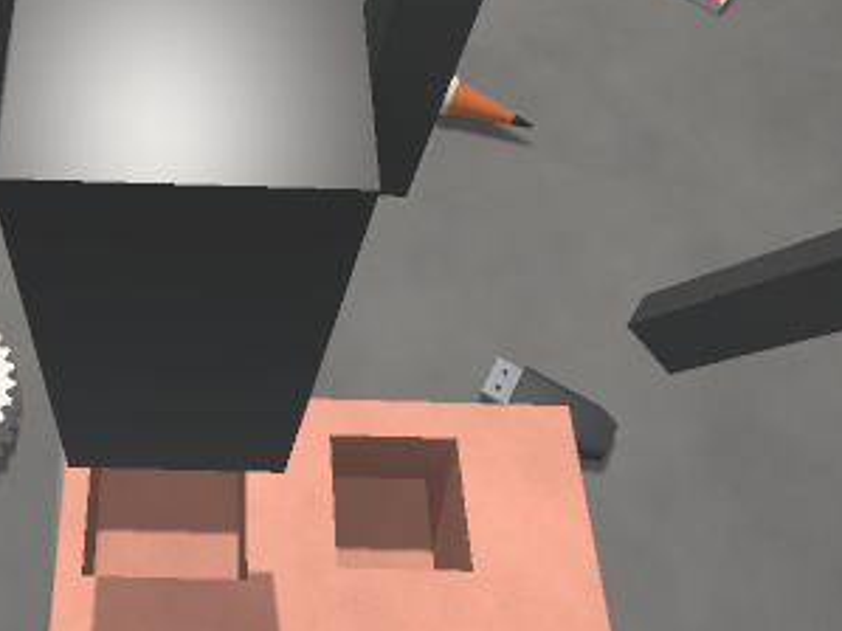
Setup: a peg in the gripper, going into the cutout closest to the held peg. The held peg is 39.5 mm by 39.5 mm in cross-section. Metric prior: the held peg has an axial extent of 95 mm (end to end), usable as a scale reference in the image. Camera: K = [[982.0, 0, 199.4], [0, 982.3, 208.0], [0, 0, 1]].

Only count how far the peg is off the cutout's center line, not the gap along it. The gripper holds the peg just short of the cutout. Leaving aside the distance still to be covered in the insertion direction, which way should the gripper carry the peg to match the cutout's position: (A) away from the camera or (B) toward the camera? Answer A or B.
B
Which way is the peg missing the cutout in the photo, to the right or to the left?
It's missing it to the right.
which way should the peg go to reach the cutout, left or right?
left
